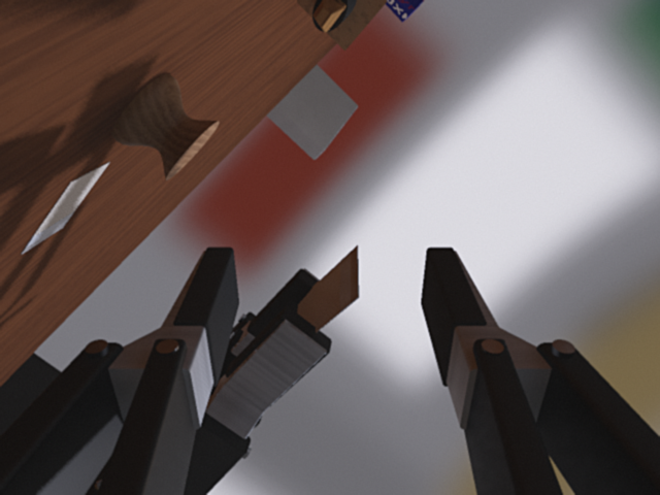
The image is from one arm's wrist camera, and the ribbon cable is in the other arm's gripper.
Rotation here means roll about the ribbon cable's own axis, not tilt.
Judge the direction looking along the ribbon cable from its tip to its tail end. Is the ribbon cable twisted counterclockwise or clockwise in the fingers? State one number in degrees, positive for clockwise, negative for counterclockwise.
-15
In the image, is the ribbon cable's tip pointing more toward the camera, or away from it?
Toward
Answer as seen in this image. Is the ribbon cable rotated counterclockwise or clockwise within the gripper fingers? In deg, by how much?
15 degrees counterclockwise
